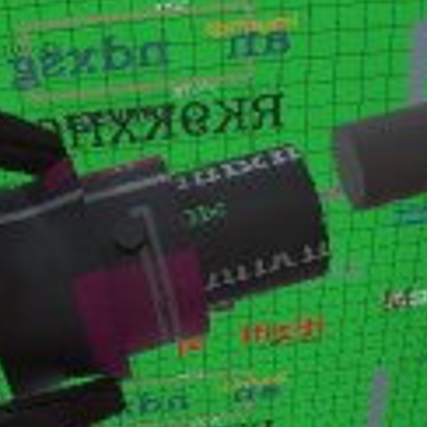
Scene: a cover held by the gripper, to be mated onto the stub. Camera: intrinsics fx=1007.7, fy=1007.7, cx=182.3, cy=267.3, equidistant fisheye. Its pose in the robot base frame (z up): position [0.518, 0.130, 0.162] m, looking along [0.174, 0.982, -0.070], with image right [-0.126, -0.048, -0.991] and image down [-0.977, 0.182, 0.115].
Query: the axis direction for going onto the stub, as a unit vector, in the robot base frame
[0.16, 0.00, -0.99]
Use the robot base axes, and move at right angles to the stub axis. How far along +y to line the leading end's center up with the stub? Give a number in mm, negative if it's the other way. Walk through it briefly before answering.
Move toward the bottom of the picture ≈ -4.8 mm, along [-0.97, 0.20, -0.16]
Move to the far side ≈ 0.3 mm, along [0.20, 0.98, 0.03]
y: -4.8 × 0.2 + 0.3 × 0.98 = -0.7 mm
=> -0.7
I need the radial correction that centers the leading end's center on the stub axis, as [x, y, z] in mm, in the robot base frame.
[4.7, -0.7, 0.8]
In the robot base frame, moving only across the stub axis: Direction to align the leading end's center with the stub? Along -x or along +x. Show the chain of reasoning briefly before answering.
Move toward the bottom of the picture ≈ -4.8 mm, along [-0.97, 0.20, -0.16]
Move to the far side ≈ 0.3 mm, along [0.20, 0.98, 0.03]
x: -4.8 × -0.97 + 0.3 × 0.2 = 4.7 mm
=> +x
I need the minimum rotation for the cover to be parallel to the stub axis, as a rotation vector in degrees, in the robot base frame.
[0, 0, 0]
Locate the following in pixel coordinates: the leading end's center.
(306, 209)
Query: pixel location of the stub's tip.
(348, 168)
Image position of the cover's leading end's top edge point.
(287, 143)
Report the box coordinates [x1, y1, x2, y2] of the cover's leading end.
[283, 143, 330, 275]
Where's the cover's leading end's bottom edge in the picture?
(324, 276)
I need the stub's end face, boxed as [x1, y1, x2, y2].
[331, 124, 365, 211]
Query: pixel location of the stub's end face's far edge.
(336, 172)
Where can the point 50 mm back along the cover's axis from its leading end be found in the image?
(15, 291)
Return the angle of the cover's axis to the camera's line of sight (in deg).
77°
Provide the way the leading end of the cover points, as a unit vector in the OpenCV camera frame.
[0.96, -0.27, 0.10]
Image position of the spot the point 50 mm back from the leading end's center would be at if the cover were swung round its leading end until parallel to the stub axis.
(15, 291)
